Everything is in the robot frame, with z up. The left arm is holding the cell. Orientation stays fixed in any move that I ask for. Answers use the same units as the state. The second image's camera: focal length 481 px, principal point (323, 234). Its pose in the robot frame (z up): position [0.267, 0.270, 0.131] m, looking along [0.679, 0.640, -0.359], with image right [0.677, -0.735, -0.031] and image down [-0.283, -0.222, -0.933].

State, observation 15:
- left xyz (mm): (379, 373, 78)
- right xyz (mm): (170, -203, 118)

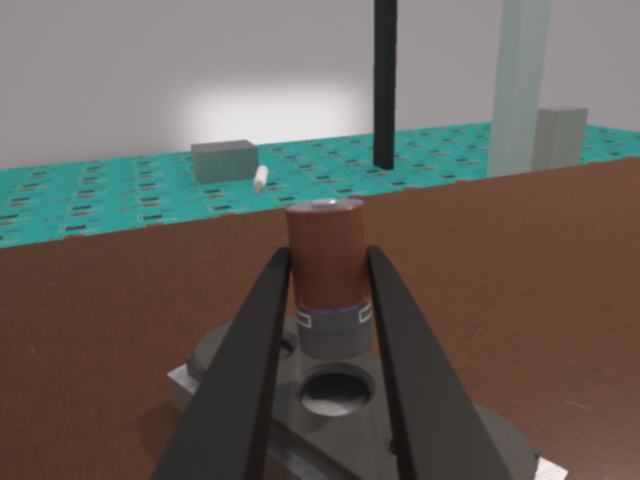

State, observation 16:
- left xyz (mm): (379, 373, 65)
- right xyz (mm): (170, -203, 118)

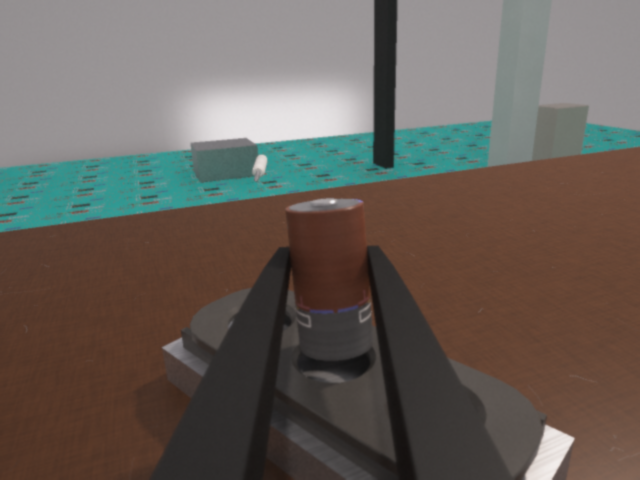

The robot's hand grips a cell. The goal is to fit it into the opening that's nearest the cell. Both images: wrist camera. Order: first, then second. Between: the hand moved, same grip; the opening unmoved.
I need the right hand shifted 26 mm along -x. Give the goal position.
(144, -203, 118)
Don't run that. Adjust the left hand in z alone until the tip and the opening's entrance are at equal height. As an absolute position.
(379, 373, 60)
